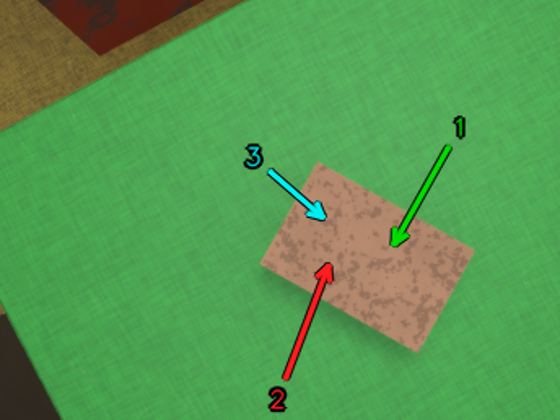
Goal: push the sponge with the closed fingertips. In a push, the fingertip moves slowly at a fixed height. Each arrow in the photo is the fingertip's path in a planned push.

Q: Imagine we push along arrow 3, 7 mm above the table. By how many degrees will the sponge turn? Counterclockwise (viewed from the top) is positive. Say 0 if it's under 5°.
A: 0
